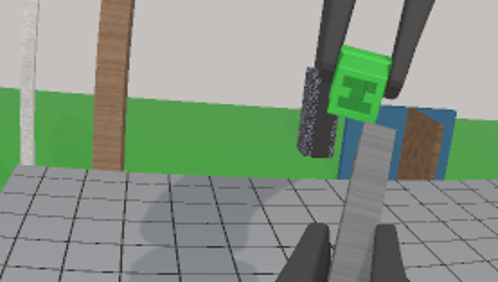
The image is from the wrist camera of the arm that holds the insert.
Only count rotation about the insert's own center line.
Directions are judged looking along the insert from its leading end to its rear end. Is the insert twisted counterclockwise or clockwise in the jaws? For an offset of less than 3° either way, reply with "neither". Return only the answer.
counterclockwise
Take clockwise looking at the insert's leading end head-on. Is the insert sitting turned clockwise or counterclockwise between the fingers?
counterclockwise
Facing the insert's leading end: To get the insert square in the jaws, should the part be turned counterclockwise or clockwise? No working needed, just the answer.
clockwise
